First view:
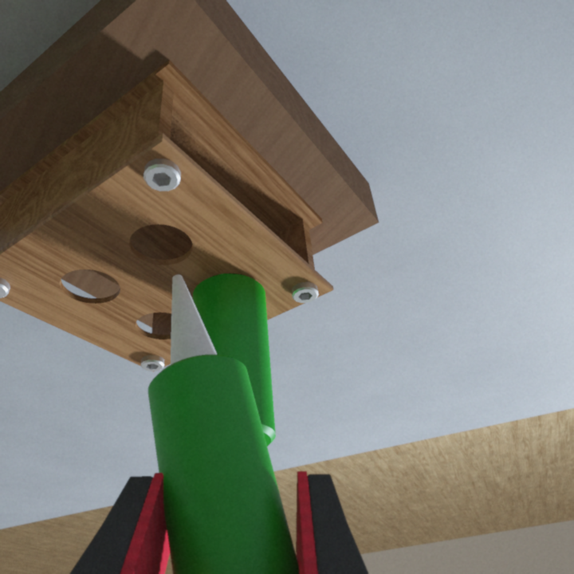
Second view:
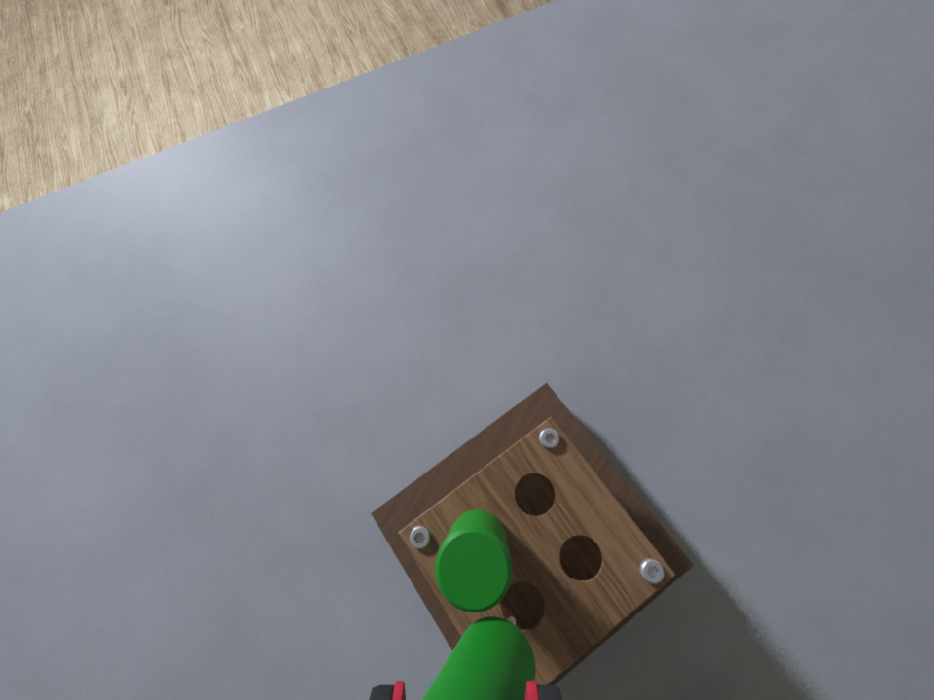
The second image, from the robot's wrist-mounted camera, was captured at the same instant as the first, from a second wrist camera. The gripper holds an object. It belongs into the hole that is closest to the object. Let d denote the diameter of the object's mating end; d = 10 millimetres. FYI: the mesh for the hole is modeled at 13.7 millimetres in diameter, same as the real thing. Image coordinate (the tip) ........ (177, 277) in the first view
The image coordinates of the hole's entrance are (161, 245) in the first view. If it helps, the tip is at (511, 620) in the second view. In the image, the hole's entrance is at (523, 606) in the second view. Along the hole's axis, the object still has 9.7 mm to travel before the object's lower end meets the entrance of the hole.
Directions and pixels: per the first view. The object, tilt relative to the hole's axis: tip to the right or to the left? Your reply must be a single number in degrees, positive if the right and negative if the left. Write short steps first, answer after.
Tip at (177, 277)
50 mm back along its center line: (227, 524)
If it were straight, that would be at (164, 536)
The difference has a component of 61.7 px to the right
At about 6.57 px/mm, that's 61.7 / 6.57 = 9.4 mm
Its rear end leans asin(9.4 / 50) = 11° that way, so its tip points to the left
Answer: -11

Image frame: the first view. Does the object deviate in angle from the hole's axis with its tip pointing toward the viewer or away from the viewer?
away

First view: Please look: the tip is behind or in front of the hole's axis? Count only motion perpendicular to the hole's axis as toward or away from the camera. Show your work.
The first view: tip at (177, 277), hole at (161, 245)
The second view: tip at (511, 620), hole at (523, 606)
Let g be the gap along the axis, d the offset away from the first view's camera, and s the offset to the right in the first view
s ≈ 3.8 mm
In the first view it looks 6.4 mm out along the axis: 0.76 g + 0.65 d - 0.01 s = 6.4
In the second view it looks 2.8 mm out along the axis: 0.3 g - 0.88 d - 0.37 s = 2.8
Solving: g = 9.7 mm, d = -1.5 mm
Answer: in front

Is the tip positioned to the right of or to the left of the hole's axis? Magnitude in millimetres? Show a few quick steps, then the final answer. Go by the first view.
Tip at (177, 277), hole at (161, 245)
Gap along the axis ≈ 9.7 mm
Pushed straight in, it lands at (179, 242)
Its miss has a component of 17.5 px to the right
Scale that way ≈ 4.66 px/mm
Offset = 17.5 / 4.66 = 3.8 mm
Answer: right, 3.8 mm
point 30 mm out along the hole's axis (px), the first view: (152, 367)
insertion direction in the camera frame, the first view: [-0.08, -0.80, 0.59]
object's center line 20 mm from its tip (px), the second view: (499, 652)
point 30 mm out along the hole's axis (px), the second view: (532, 650)
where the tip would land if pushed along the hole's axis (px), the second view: (510, 608)

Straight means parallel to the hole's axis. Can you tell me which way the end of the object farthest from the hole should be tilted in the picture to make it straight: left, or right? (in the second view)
Right
